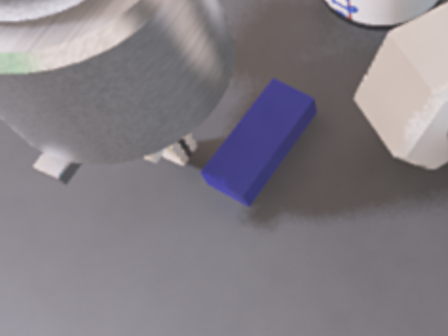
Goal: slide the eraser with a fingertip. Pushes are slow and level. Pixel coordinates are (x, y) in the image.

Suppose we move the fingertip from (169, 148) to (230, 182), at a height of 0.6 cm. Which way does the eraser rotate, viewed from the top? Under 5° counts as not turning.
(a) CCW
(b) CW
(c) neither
a
